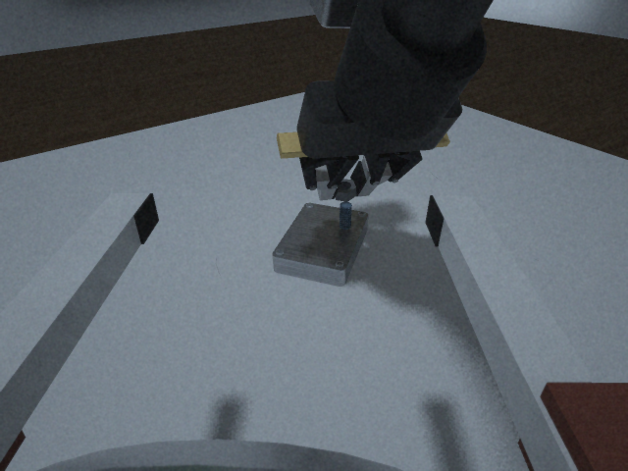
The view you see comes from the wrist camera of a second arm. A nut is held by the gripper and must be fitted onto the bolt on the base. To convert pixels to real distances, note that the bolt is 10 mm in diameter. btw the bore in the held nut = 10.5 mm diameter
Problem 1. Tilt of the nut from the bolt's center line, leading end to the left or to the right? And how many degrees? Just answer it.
Right, 4°
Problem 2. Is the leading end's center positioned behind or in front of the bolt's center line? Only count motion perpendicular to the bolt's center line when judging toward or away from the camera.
In front
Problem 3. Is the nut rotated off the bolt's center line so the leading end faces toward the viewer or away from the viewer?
Away
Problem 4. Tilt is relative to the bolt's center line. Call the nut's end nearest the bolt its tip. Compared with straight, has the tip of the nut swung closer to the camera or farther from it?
farther
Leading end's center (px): [344, 194]
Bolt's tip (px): [345, 204]
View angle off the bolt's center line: 58°
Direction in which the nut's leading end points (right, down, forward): [0.09, 0.70, 0.71]
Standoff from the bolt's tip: 12.7 mm
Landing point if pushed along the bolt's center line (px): [344, 208]
